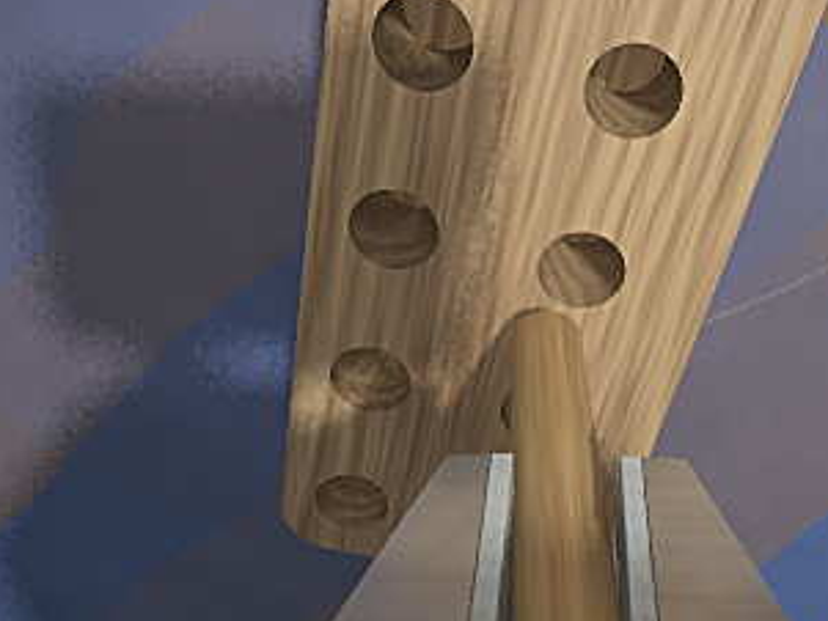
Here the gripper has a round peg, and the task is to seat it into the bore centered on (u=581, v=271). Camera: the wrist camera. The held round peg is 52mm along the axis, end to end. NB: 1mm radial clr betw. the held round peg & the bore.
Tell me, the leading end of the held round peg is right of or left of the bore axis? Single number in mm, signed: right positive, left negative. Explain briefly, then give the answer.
Leading end at [545, 335], bore at [581, 271]
Gap along the axis ≈ 2.5 mm
Pushed straight in, it lands at [545, 324]
Its miss has a component of 34.1 px left
Scale that way ≈ 7.47 px/mm
Offset = 34.1 / 7.47 = 4.6 mm
Answer: -4.6
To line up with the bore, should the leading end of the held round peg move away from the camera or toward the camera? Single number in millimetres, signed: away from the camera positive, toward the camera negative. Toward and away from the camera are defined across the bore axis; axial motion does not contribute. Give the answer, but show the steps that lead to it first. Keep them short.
Leading end at [545, 335], bore at [581, 271]
Gap along the axis ≈ 2.5 mm
Pushed straight in, it lands at [545, 324]
Its miss has a component of 54.8 px away from the camera
Scale that way ≈ 6.33 px/mm
Offset = 54.8 / 6.33 = 8.7 mm
Answer: -8.7
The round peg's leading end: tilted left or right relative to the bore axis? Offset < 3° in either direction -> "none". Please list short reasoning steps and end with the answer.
Leading end at [545, 335]
30 mm back along its center line: [557, 505]
If it were straight, that would be at [535, 505]
The difference has a component of 22.6 px right
At about 9.92 px/mm, that's 22.6 / 9.92 = 2.3 mm
Its rear end leans asin(2.3 / 30) = 4° that way, so its leading end points left
Answer: Left
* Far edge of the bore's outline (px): [580, 308]
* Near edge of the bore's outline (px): [582, 231]
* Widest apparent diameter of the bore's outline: 88 px
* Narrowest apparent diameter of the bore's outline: 76 px
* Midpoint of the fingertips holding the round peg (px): [565, 491]
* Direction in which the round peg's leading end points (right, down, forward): [-0.06, -0.48, 0.87]
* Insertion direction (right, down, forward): [0.02, -0.48, 0.88]
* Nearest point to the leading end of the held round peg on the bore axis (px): [581, 280]
